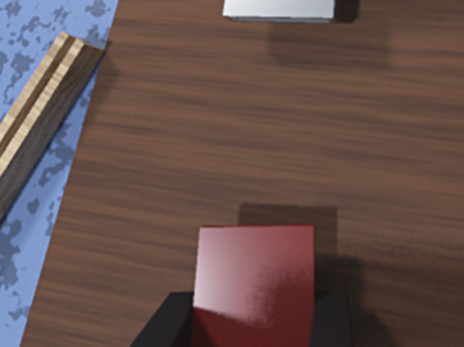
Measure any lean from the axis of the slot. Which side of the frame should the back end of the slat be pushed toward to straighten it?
Left

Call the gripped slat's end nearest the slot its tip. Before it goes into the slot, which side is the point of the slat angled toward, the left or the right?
It's angled toward the left.

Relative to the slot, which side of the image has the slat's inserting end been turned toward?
Left

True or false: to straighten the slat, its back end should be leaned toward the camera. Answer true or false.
false
